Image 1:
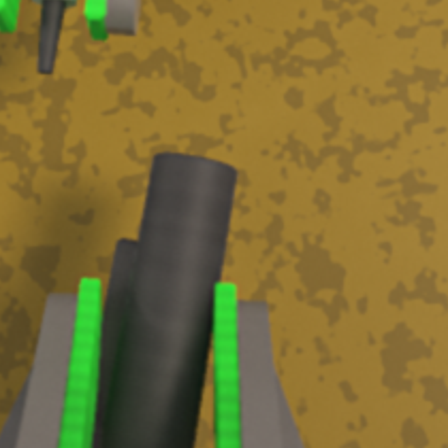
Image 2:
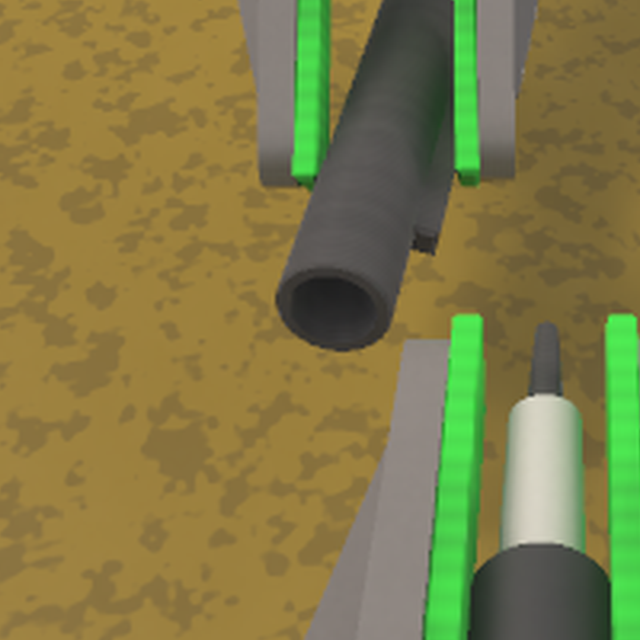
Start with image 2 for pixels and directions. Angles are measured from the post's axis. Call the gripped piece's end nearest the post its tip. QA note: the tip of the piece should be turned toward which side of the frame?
Right

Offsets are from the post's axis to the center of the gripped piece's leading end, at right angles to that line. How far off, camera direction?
8 mm too far from the camera.

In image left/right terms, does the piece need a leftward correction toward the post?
No

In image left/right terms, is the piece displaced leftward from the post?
Yes

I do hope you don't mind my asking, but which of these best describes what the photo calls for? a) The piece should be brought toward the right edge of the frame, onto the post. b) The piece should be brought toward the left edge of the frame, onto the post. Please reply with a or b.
a
